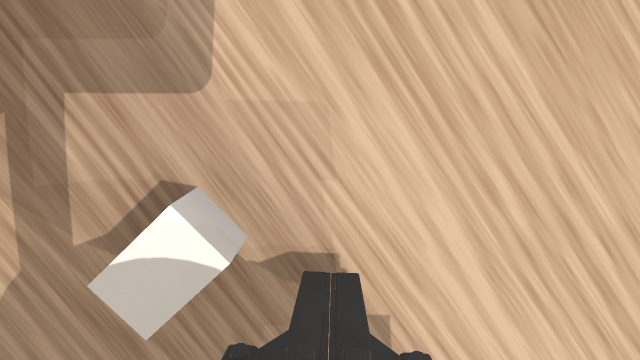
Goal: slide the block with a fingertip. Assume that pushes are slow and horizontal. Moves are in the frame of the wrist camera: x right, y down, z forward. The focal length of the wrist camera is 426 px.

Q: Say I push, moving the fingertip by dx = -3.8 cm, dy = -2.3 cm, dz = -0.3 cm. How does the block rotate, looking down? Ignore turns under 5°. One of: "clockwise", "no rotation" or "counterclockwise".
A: counterclockwise
